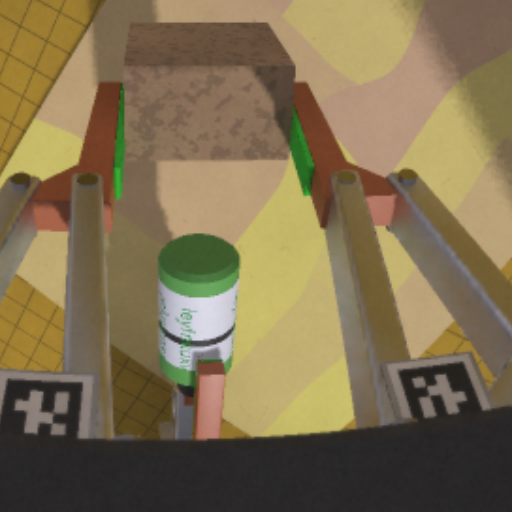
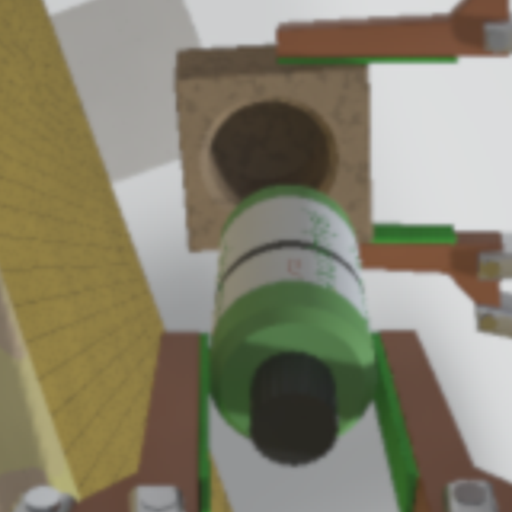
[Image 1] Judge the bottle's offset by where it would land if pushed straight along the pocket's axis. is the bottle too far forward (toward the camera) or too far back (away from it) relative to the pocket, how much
too far forward, 1.4 mm
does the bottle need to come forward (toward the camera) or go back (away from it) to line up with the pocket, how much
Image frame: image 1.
back, 1.4 mm
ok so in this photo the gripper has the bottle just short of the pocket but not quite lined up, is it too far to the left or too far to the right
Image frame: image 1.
too far to the right
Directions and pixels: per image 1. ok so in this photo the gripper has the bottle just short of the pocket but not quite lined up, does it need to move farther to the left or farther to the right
farther to the left
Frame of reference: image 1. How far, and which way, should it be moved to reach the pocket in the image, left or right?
1.0 mm left
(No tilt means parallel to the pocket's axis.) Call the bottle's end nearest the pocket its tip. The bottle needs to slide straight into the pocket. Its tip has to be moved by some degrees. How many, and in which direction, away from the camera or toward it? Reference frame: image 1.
3 degrees, away from the camera.
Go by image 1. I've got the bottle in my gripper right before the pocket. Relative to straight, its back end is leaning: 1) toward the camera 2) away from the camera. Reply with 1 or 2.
2
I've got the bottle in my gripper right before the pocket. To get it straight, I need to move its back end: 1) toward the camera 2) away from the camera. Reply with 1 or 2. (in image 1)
1
